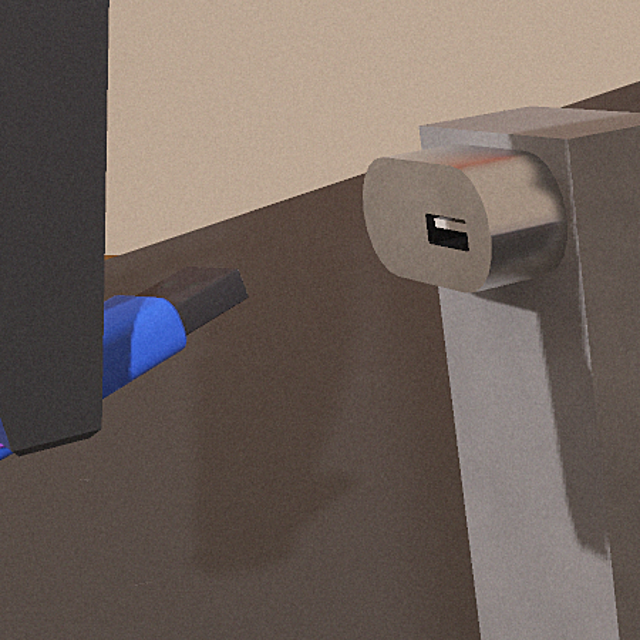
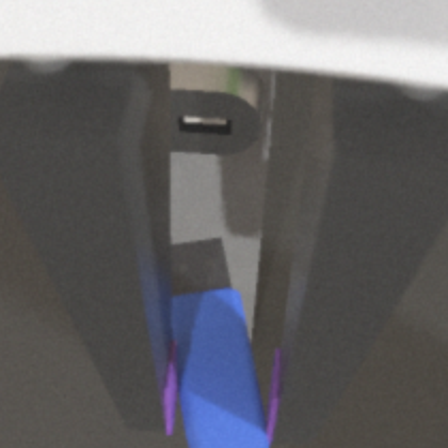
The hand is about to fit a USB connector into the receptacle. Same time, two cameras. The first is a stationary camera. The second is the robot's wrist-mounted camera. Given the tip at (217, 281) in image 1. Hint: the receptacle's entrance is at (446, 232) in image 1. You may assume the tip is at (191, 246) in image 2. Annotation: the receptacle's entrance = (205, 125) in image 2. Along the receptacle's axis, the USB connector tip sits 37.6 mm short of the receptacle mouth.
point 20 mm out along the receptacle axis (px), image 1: (328, 258)
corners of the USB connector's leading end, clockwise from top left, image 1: (186, 265), (239, 267), (250, 297), (197, 294)
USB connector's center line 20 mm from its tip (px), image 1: (104, 348)
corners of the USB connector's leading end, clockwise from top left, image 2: (162, 245), (221, 236), (220, 246), (162, 255)
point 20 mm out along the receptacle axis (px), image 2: (195, 185)
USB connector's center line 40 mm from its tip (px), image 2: (227, 437)
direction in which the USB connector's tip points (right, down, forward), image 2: [-0.17, -0.95, 0.27]
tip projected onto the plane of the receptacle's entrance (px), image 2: (209, 125)
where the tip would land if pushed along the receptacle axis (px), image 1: (450, 230)
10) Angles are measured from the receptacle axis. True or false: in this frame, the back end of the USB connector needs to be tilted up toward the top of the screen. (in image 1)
True
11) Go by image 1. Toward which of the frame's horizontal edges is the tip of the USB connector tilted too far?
Toward the top edge
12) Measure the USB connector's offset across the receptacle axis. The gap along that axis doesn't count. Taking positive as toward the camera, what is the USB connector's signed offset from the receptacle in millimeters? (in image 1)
+1.1 mm
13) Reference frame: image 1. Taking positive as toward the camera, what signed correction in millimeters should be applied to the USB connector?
-1.1 mm
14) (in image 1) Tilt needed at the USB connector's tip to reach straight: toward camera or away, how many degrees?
Toward, 13°
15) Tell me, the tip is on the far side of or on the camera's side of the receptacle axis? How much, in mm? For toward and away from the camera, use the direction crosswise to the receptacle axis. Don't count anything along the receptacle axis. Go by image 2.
camera's side, 0.4 mm
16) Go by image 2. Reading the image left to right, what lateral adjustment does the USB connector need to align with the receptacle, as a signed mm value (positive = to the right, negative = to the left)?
-1.0 mm
